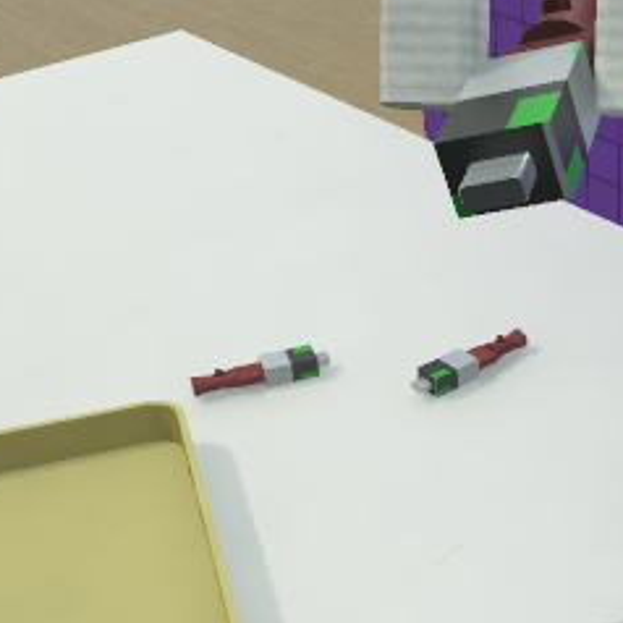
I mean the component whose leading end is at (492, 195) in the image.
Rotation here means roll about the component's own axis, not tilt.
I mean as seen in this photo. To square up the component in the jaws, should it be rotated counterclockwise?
no
